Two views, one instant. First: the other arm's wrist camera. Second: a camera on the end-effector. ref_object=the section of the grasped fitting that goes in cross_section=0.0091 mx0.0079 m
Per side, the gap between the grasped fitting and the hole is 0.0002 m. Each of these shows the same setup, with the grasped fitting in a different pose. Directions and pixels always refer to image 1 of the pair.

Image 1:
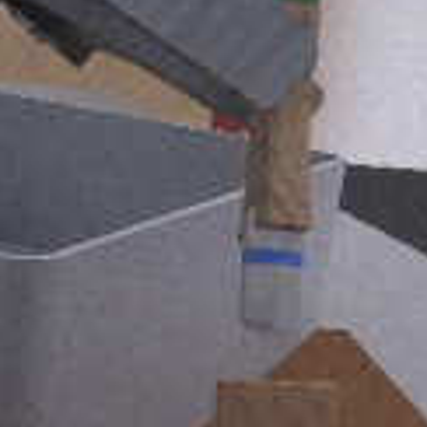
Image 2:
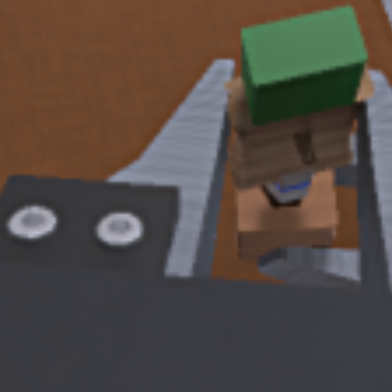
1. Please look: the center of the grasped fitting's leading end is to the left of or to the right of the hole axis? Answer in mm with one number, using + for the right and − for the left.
-1.4
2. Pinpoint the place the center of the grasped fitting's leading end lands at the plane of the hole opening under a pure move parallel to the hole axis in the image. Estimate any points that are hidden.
(265, 380)

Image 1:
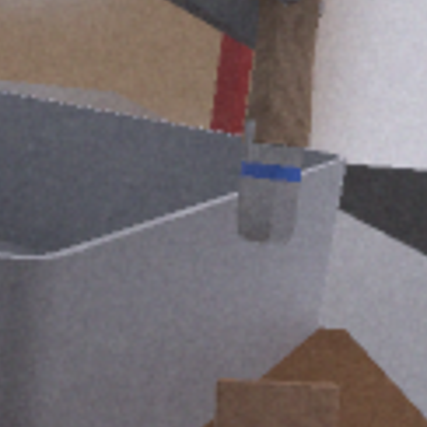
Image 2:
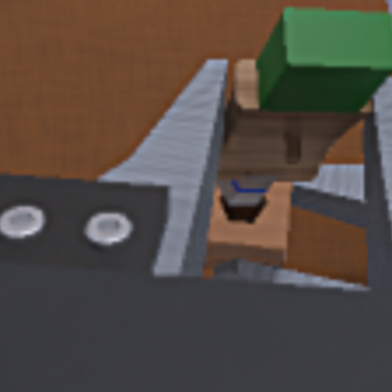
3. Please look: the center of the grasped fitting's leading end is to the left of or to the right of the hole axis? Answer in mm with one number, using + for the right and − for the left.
-2.7
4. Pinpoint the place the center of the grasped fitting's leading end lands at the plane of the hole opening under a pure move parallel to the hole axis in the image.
(256, 380)

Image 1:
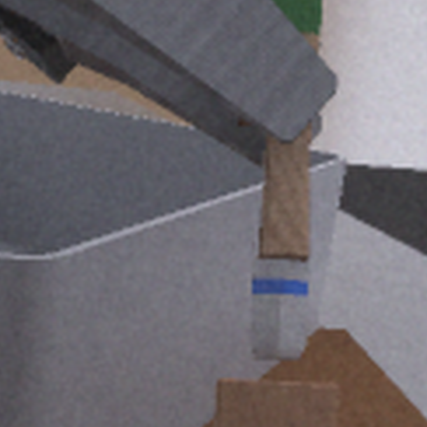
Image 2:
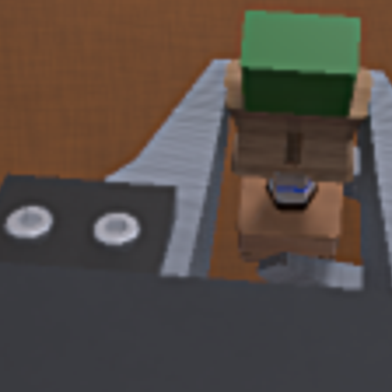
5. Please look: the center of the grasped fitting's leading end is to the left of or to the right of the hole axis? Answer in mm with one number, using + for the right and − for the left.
0.0
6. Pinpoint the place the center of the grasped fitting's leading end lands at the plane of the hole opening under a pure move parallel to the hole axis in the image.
(275, 381)
